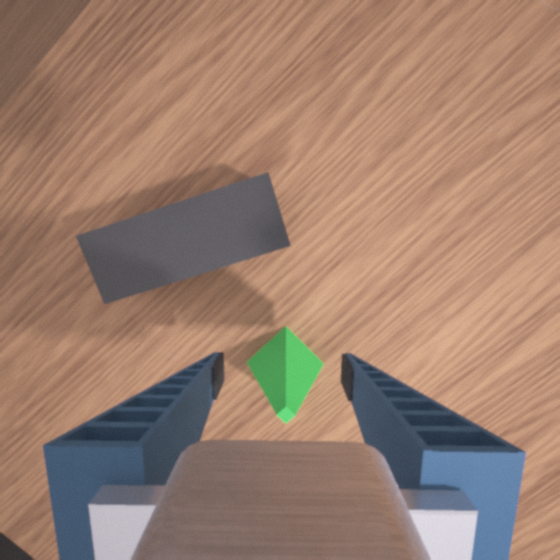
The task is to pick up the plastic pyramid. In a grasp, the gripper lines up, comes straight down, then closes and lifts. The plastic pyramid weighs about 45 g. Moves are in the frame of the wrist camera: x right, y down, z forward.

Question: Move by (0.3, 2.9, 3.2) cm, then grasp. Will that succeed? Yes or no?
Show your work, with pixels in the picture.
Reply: Open fingertips: (238, 394) and (334, 395)
Their height above the table: 4.0 cm
Way in: clear.
The fingers overlap it by 2.5 cm from their tips.
Width at the pads: 2.9 cm
Once gripped, the pads press on it about 20° from head-on.
Weight: about 45 g
Center of mass: (285, 375), 0.2 cm horizontally from the middle of where it's gripped
The pads can hold that.
Answer: Yes

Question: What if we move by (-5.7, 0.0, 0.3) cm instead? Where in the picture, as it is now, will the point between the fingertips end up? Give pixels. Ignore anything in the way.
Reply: (178, 365)

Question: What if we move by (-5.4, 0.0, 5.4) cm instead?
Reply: (208, 343)
